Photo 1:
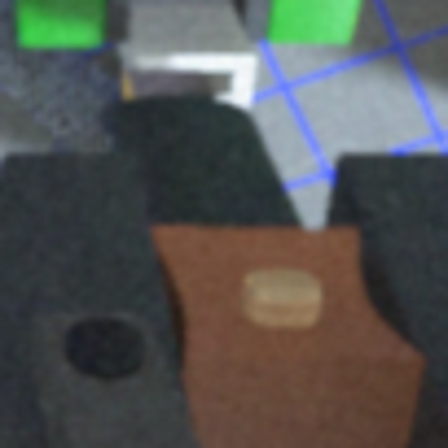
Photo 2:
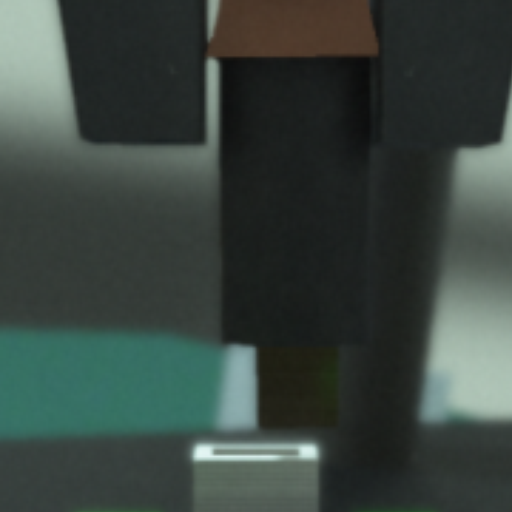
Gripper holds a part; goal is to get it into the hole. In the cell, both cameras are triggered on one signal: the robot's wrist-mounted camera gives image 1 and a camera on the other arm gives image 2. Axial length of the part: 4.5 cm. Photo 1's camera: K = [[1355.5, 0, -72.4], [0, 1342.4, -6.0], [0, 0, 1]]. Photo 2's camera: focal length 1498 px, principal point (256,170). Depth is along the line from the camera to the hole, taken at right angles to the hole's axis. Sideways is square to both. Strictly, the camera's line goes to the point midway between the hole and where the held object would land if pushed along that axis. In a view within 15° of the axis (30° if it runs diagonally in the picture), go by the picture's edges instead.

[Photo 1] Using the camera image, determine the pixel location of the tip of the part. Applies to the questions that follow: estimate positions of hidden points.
(162,77)
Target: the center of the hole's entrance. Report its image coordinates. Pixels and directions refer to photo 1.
(193,83)
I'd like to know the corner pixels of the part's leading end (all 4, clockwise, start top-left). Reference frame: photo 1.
(124,66), (202,67), (199,88), (122,87)
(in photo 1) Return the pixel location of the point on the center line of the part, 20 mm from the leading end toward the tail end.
(208,202)
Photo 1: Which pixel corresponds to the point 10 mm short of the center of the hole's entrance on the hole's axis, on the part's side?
(215,143)
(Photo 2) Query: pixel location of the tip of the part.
(297,426)
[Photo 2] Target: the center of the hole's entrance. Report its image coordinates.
(255,451)
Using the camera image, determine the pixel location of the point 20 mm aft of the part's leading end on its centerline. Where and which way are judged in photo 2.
(294,191)
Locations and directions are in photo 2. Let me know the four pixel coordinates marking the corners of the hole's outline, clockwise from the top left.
(212,448), (299,448), (300,455), (211,455)
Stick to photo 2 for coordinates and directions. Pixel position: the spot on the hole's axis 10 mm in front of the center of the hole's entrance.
(255,336)
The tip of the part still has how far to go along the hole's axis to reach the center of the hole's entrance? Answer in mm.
3 mm
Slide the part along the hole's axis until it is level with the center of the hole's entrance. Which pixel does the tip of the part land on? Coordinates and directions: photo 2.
(297,457)
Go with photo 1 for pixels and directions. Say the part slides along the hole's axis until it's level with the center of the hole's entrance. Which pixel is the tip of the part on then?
(157,62)
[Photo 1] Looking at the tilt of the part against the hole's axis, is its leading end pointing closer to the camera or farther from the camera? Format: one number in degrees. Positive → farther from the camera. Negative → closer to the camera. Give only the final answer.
2
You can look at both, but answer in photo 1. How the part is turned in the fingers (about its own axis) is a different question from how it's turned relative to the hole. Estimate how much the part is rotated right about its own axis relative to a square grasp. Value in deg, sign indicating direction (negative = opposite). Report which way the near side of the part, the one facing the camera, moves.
2
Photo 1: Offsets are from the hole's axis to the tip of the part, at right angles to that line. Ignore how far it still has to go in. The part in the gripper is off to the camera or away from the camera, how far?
To the camera, 3 mm.
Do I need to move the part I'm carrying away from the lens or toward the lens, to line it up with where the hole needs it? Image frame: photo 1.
I need to move it away from the lens.
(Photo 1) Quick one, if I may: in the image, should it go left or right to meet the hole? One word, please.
right
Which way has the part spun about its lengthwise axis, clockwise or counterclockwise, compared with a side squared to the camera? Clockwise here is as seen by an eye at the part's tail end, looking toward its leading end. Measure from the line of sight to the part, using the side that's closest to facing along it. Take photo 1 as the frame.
Clockwise
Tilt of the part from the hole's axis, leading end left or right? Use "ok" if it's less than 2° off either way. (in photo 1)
ok
